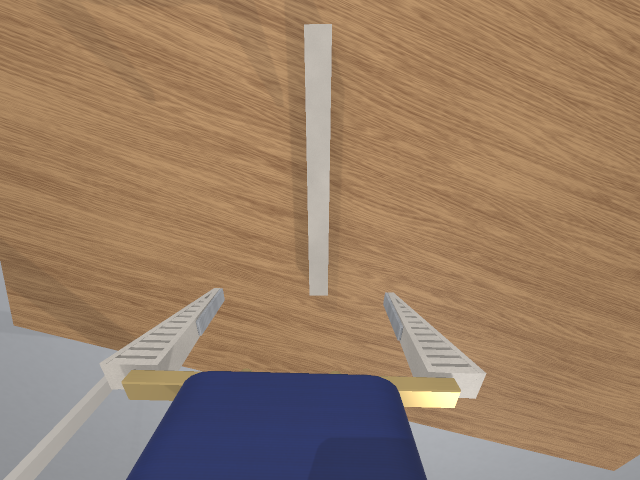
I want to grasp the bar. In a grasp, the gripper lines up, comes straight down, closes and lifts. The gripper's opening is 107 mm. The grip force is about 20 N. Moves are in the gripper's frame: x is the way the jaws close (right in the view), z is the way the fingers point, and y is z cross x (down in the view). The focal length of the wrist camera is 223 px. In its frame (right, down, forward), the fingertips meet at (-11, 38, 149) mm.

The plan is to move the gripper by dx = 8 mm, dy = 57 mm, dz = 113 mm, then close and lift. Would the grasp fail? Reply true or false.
false

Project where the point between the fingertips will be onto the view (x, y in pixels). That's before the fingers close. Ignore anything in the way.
(317, 279)
